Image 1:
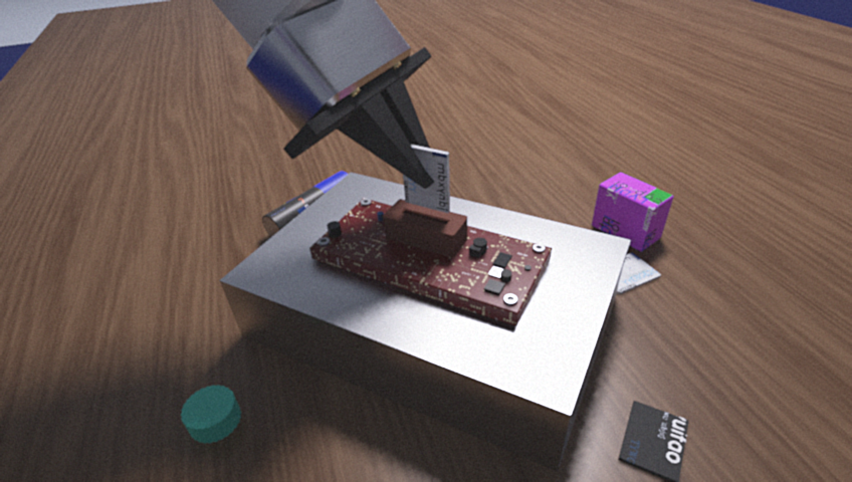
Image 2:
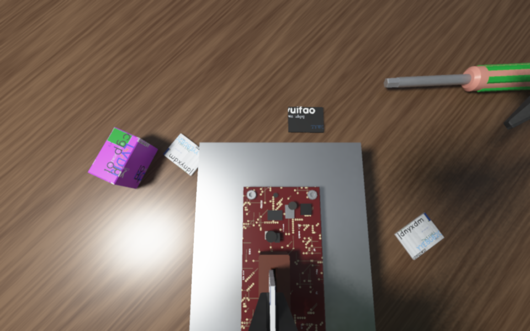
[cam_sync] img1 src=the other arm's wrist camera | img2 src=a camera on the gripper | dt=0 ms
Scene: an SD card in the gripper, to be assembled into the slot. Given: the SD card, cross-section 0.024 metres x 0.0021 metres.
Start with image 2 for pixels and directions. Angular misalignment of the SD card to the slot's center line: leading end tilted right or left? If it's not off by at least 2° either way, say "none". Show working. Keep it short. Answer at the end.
Leading end at (271, 293)
30 mm back along its center line: (272, 315)
If it were straight, that would be at (272, 315)
The difference has a component of 0.0 px right
At about 2.37 px/mm, that's 0.0 / 2.37 = 0.0 mm
Its back end leans asin(0.0 / 30) = 0° that way
Answer: none
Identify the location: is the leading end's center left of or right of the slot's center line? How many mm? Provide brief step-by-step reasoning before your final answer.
Leading end at (271, 293), slot at (274, 292)
Gap along the axis ≈ 4.4 mm
Pushed straight in, it lands at (270, 291)
Its miss has a component of 3.5 px left
Scale that way ≈ 1.79 px/mm
Offset = 3.5 / 1.79 = 2.0 mm
Answer: 2.0 mm left
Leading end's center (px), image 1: (427, 206)
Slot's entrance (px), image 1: (425, 216)
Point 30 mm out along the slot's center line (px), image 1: (421, 162)
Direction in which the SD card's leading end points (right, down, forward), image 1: [0.04, 0.78, 0.63]
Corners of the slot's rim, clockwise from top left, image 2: (271, 268), (276, 268), (277, 316), (272, 316)
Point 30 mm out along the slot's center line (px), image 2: (277, 312)
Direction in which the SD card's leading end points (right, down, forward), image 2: [0.00, 0.20, 0.98]
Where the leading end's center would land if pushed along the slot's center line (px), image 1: (427, 214)
